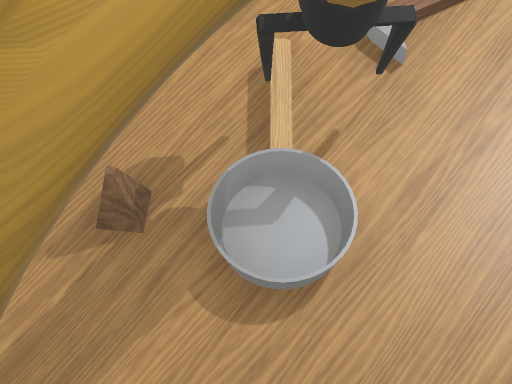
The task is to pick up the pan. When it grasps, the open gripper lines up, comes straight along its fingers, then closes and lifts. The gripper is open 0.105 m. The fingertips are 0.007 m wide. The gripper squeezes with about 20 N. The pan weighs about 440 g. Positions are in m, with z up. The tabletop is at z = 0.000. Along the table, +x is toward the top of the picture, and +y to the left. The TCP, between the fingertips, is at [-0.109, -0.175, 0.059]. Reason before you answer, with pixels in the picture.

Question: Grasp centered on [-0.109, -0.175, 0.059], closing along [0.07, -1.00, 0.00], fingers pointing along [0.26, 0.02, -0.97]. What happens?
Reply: Open fingertips: [270, 78] and [375, 72]
Their height above the table: 0.059 m
Way in: clear.
Between the pads: nothing. They close 0.025 m short of it.
Answer: The fingers miss it, and close on air.
